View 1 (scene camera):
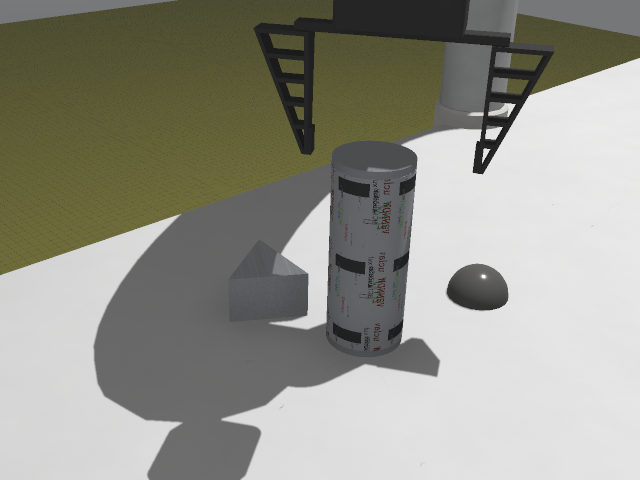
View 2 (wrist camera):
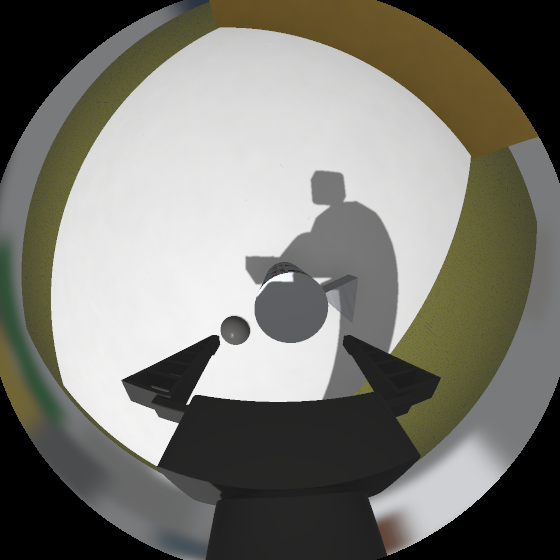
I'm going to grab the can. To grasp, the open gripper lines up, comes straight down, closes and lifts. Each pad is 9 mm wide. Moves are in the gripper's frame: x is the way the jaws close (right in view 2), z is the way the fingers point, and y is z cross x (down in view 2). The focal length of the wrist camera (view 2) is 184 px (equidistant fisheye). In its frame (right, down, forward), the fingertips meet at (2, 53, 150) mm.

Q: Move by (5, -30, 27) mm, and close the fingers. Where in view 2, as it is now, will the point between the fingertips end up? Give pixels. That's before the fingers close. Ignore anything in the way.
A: (287, 300)

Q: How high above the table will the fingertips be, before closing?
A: 91 mm

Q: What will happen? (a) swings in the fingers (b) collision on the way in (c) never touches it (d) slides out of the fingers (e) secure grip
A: e
